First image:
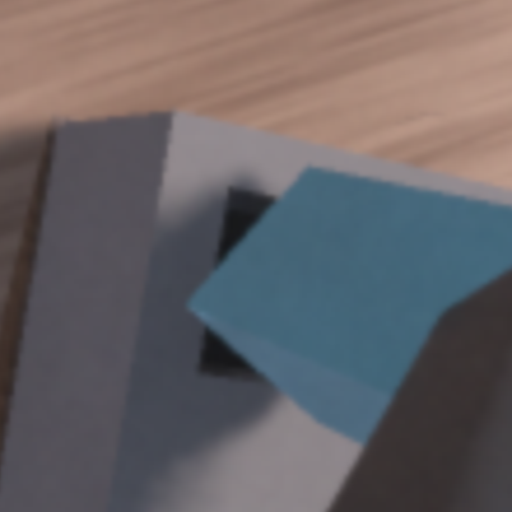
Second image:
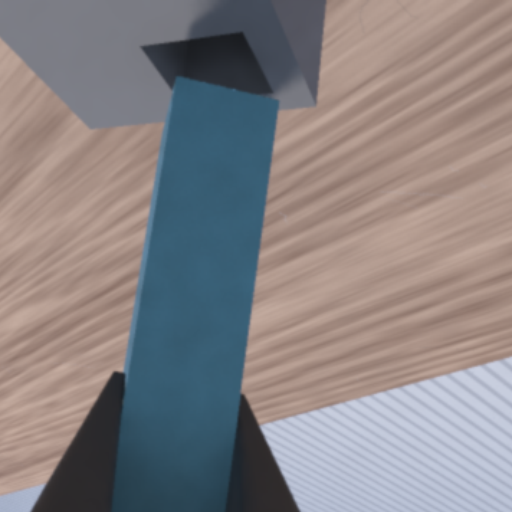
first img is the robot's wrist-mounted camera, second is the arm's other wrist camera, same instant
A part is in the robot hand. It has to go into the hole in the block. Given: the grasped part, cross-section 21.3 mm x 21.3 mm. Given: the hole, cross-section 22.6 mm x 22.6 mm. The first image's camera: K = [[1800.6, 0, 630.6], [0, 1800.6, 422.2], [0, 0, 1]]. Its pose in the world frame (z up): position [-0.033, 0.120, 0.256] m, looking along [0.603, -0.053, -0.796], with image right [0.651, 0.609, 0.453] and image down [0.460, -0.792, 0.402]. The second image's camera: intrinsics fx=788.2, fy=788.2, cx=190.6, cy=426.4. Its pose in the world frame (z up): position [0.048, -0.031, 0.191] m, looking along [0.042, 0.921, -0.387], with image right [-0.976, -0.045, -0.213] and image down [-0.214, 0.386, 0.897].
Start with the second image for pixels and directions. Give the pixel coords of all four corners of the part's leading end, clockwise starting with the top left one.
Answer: (176, 74), (279, 98), (253, 152), (162, 131)
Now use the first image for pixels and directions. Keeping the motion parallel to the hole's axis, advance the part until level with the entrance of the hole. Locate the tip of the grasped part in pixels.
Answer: (277, 290)
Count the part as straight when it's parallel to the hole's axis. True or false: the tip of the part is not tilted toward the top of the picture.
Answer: False
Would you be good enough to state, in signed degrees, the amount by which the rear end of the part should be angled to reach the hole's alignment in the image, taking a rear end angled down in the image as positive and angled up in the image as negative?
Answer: -5°
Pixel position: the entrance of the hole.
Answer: (300, 296)
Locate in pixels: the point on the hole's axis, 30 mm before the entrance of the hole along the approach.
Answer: (404, 310)
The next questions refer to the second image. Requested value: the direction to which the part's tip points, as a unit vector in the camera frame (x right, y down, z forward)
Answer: [0.14, -0.97, 0.19]
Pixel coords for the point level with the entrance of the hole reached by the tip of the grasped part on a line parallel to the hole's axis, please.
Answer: (223, 69)
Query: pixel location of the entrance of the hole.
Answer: (209, 70)
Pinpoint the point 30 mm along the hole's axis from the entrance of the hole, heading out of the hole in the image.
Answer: (194, 203)
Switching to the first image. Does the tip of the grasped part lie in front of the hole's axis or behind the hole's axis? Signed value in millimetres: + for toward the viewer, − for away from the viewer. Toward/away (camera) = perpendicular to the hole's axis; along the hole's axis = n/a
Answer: 3.1
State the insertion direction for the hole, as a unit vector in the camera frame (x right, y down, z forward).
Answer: [-0.53, -0.11, 0.84]
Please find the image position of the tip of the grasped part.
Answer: (310, 295)
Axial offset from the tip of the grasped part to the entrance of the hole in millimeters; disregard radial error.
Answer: 10.7 mm
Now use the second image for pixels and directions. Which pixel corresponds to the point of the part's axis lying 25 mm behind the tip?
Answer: (201, 224)
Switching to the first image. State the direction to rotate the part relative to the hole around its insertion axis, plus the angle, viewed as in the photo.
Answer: counterclockwise, 31°
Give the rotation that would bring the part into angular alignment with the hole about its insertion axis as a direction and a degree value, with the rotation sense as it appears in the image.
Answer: anticlockwise 31 deg
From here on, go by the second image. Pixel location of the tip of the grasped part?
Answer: (218, 116)
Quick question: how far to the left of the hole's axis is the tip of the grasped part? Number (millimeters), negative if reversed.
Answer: -2.9
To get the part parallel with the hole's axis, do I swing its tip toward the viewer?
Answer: yes
